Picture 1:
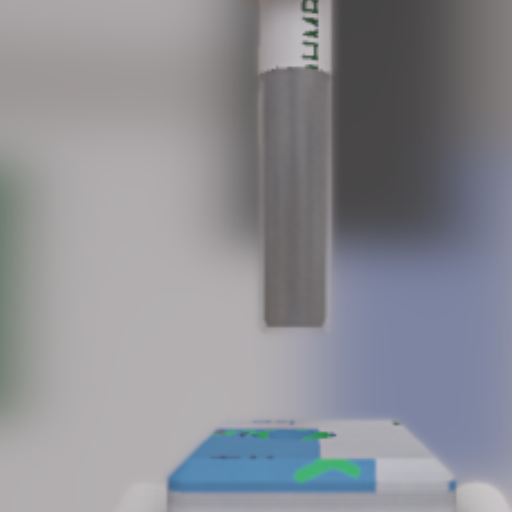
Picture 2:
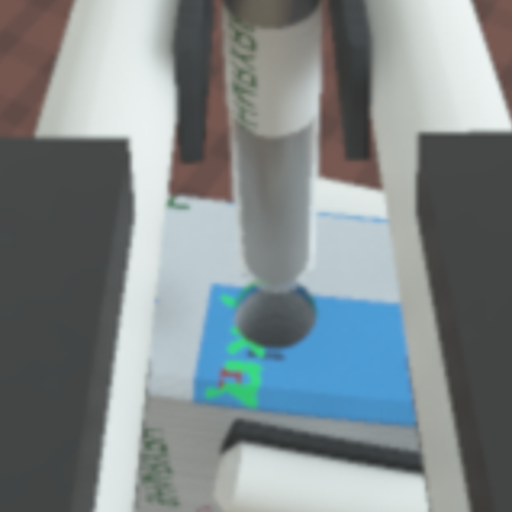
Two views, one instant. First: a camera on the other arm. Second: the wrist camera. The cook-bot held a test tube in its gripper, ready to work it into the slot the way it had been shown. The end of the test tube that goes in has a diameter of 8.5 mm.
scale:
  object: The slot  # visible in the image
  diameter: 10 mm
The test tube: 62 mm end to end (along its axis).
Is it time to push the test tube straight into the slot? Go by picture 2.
Yes. It's lined up and straight, so slide it straight in.
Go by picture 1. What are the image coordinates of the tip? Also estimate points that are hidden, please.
x=294, y=333
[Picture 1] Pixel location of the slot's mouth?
x=293, y=435
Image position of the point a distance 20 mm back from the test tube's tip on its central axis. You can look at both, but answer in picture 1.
x=294, y=163
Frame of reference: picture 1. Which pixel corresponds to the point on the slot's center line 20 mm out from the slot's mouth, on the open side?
x=293, y=264
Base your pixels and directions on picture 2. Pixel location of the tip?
x=276, y=262
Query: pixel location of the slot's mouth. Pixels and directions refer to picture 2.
x=274, y=312
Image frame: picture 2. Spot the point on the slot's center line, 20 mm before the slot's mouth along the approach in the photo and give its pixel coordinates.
x=272, y=225
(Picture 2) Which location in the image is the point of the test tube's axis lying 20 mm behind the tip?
x=274, y=163
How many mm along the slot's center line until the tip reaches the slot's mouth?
11.9 mm
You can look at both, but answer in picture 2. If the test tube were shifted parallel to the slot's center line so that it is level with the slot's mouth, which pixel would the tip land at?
x=277, y=311
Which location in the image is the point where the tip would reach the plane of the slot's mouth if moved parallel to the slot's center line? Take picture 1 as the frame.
x=294, y=435
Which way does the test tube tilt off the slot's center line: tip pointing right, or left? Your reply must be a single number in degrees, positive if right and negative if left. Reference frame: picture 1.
0
